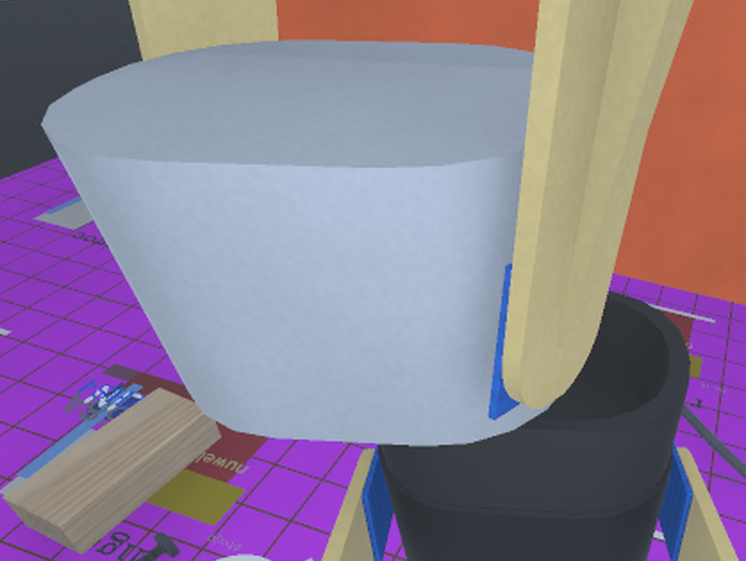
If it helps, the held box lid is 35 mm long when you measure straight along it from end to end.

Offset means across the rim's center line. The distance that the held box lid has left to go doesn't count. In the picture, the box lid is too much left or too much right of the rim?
Too much left

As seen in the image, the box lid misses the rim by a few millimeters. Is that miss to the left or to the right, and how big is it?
To the left, 20.8 mm

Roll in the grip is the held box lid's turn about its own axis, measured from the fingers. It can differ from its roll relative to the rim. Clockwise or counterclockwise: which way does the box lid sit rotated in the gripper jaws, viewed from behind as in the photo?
Counterclockwise

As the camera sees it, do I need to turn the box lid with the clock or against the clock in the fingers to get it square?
with

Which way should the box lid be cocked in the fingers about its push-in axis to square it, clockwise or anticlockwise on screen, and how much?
clockwise, 31.8°
